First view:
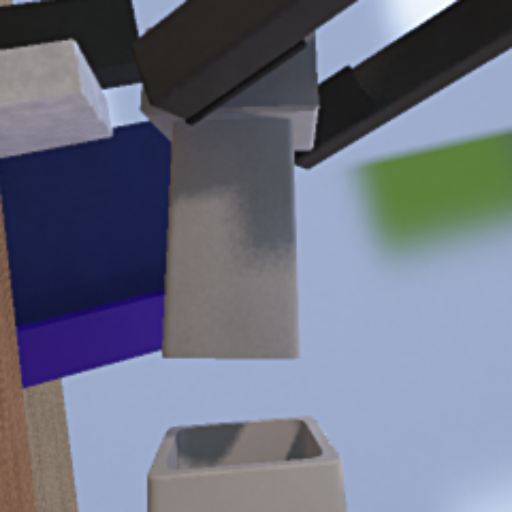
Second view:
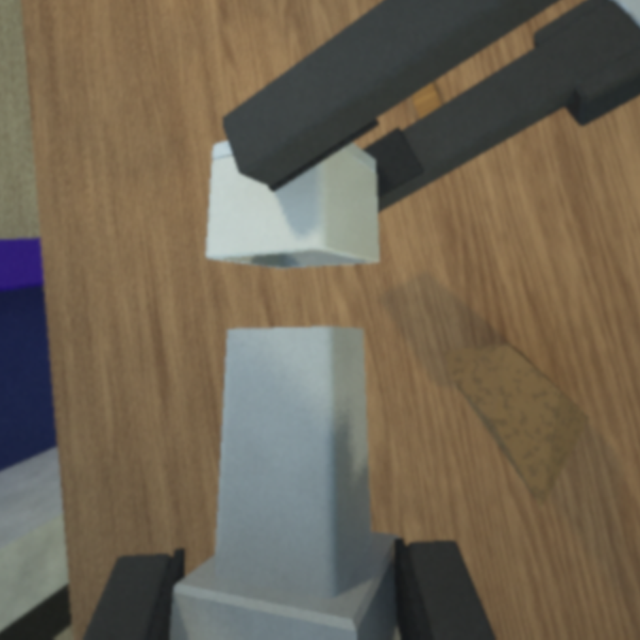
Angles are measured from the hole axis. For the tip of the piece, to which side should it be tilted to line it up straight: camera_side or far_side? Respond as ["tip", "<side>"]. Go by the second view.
["tip", "camera_side"]

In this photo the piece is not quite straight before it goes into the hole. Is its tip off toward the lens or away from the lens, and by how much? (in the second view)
Away from the lens, 4°
